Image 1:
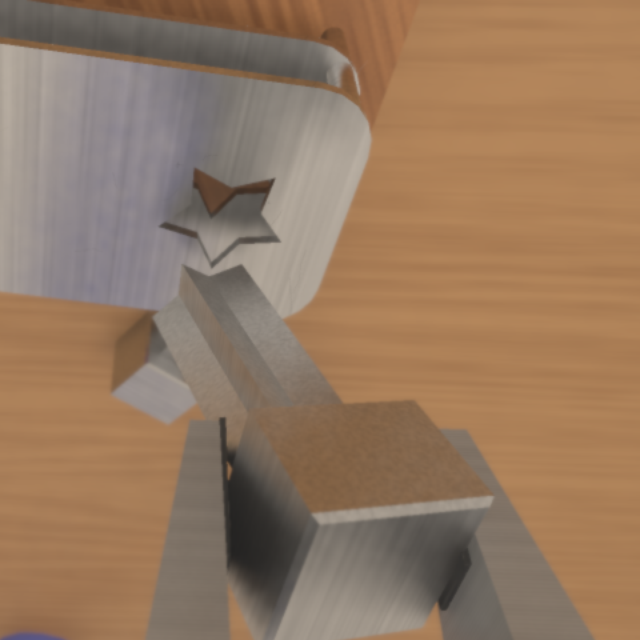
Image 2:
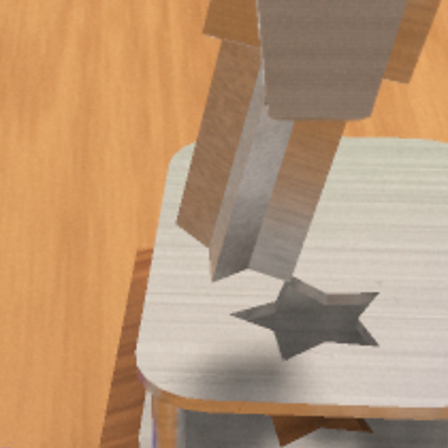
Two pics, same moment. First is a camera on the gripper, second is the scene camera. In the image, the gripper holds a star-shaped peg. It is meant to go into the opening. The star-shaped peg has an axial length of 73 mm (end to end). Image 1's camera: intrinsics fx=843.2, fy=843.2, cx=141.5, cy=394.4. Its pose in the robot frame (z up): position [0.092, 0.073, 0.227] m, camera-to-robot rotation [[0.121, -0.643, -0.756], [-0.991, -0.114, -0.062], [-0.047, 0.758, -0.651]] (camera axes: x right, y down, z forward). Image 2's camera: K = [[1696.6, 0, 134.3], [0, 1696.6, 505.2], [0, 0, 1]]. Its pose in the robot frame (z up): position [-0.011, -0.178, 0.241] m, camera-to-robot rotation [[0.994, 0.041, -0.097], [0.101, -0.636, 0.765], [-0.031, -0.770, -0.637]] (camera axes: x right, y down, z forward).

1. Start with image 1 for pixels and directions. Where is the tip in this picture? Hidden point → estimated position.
(201, 299)

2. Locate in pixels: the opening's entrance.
(223, 218)

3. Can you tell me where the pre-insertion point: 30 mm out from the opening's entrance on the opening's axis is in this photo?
(226, 324)

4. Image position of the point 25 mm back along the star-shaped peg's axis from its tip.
(246, 372)

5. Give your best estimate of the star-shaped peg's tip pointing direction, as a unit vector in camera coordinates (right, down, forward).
[-0.27, -0.61, 0.75]

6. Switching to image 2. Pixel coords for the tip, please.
(240, 244)

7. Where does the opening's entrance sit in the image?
(311, 316)

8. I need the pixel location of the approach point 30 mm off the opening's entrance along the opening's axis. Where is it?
(319, 146)

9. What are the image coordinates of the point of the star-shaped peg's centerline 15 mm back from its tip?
(260, 179)

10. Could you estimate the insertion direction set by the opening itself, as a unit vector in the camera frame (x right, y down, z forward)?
[0.03, 0.77, 0.64]

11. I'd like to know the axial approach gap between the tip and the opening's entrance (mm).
11

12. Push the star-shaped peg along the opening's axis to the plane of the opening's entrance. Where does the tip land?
(239, 306)

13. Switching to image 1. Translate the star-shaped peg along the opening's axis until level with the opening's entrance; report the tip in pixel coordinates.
(201, 261)

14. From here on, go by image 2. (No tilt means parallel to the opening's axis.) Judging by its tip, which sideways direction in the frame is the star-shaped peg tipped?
Left

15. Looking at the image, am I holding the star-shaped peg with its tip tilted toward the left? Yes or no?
Yes

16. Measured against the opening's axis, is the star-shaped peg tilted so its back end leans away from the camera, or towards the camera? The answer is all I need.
Towards

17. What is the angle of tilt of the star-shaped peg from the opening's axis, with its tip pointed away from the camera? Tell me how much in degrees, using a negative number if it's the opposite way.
18

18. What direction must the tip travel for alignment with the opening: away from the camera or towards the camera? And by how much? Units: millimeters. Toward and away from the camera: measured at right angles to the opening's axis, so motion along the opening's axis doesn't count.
3 mm towards

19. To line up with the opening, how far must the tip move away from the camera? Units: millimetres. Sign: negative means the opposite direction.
-3

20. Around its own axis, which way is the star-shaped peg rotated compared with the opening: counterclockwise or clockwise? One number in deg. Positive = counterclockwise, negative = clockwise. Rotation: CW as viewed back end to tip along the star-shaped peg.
-3

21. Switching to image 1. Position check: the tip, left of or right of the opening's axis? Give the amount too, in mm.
5 mm left

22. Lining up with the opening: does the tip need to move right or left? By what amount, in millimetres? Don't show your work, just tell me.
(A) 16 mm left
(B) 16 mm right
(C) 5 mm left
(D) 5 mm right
D

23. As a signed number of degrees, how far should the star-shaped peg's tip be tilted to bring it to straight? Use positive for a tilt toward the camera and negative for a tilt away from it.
+9°
